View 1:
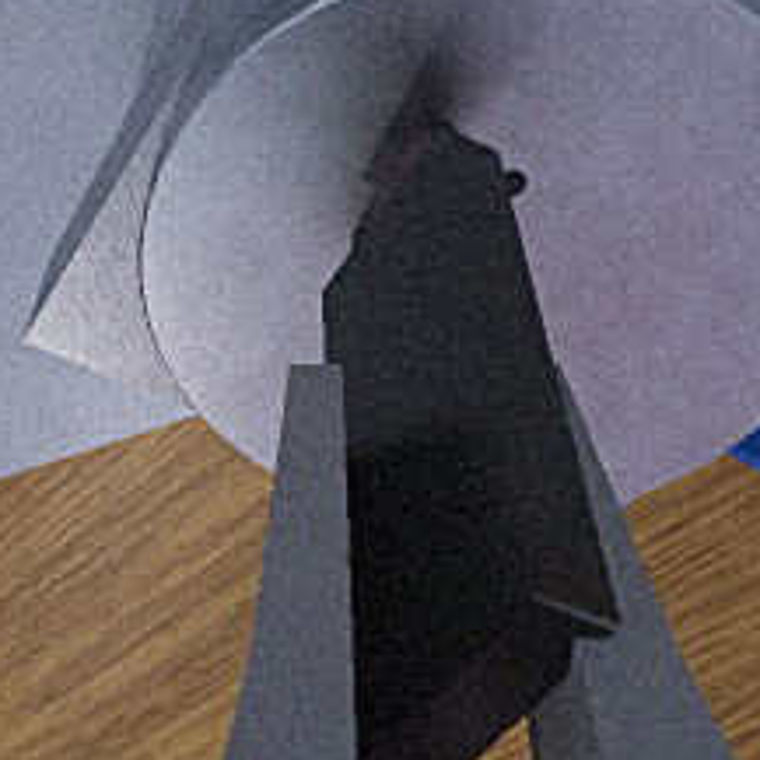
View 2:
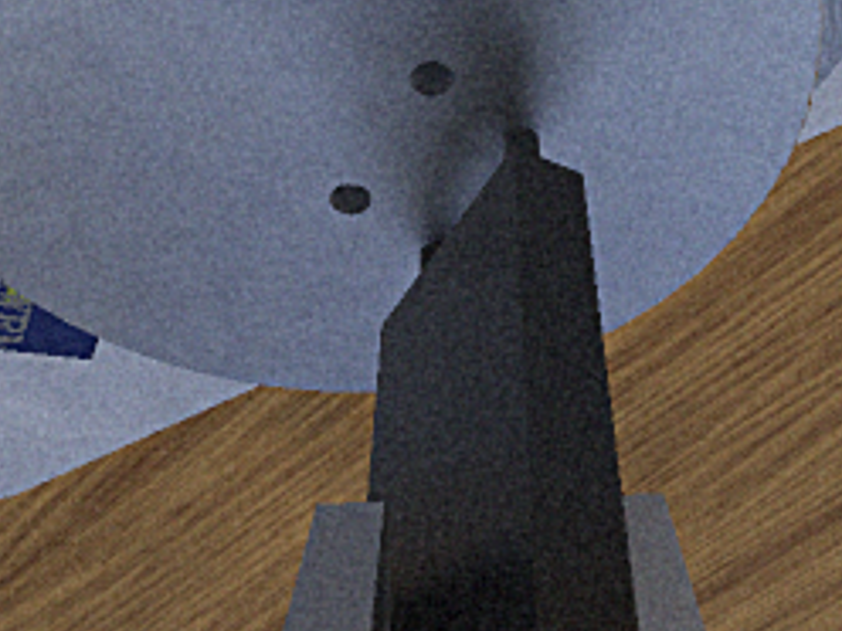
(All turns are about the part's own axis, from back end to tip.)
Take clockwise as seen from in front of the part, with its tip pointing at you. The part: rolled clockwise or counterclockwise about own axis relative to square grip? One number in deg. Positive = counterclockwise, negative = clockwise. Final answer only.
29
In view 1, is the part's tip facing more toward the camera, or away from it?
away
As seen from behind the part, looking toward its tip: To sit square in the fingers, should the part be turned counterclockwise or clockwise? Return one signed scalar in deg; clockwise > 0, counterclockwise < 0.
-29
